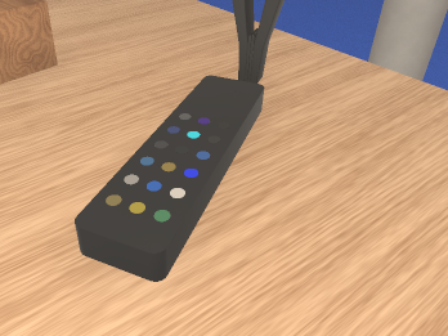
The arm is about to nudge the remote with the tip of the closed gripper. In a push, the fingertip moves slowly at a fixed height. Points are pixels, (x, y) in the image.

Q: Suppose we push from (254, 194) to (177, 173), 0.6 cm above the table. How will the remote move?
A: It slides, and turns clockwise by about 20° (seen from above).
